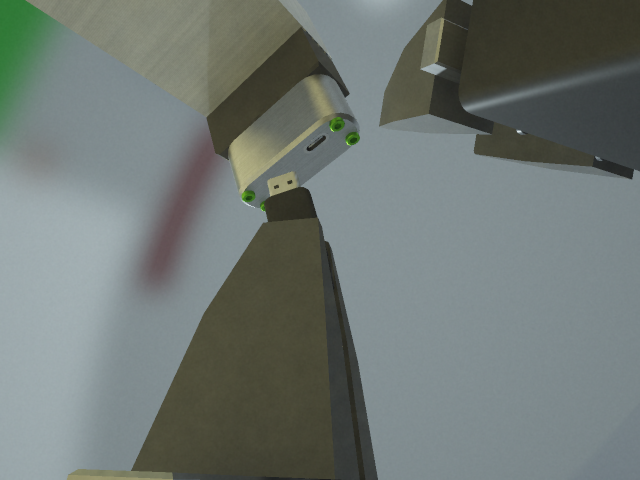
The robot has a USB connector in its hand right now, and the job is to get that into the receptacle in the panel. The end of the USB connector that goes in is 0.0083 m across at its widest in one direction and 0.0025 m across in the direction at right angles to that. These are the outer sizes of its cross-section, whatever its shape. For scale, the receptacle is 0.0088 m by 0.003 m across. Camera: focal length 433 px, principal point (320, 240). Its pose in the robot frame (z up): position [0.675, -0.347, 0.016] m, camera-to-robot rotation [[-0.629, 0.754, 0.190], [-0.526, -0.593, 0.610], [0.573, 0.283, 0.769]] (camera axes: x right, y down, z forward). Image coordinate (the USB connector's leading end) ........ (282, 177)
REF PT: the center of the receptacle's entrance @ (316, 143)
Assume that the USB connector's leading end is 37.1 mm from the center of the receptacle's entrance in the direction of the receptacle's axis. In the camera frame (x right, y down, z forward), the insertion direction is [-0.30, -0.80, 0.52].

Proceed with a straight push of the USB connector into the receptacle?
Not yet. Swing the USB connector's back end 4° to the right and 2° toward the viewer, pivoting on its tip. Turn it 24° anticlockwise, as seen from its back end. Move the USB connector 14 mm to the right and 33 mm away from the viewer. Then push it straight in.
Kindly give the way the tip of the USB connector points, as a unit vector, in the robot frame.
[-0.40, 0.92, -0.01]
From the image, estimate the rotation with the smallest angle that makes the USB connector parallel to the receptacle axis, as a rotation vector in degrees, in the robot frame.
[0, 0, -5]
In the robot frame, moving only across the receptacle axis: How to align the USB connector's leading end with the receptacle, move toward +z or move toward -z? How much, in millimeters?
+z, 35 mm
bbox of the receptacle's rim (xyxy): [306, 135, 325, 151]
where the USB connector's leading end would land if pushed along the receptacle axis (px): (250, 89)
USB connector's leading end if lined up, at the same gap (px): (350, 221)
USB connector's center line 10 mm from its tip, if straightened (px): (292, 206)
